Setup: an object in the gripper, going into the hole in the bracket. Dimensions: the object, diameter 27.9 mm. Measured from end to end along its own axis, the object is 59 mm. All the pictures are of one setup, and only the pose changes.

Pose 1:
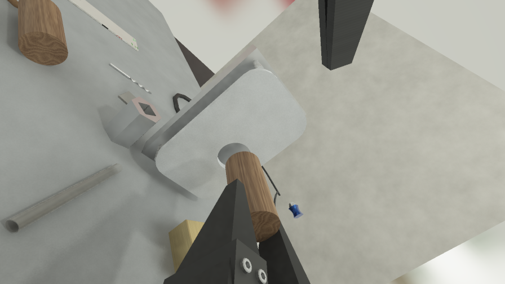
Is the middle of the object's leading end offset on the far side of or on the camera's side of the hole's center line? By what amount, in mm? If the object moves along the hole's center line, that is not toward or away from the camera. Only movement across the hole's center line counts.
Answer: 3.6 mm to the camera's side
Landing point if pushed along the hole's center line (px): [239, 152]

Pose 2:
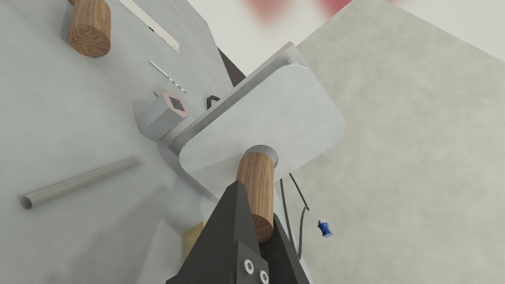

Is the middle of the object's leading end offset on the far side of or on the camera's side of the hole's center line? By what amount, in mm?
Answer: 3.0 mm to the far side
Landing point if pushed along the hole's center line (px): [256, 163]

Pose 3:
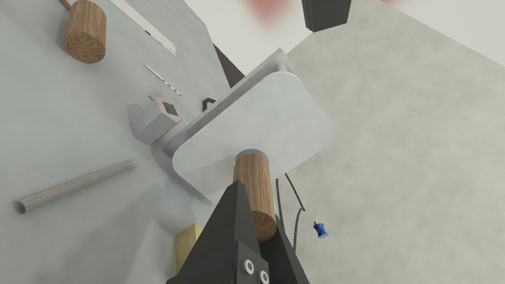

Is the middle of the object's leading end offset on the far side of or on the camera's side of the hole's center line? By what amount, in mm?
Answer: 0.0 mm
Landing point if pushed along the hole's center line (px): [251, 163]

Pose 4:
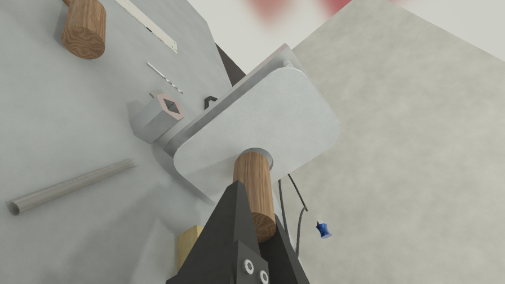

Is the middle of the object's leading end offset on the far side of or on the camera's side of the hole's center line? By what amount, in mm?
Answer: 2.0 mm to the far side
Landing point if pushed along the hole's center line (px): [251, 165]
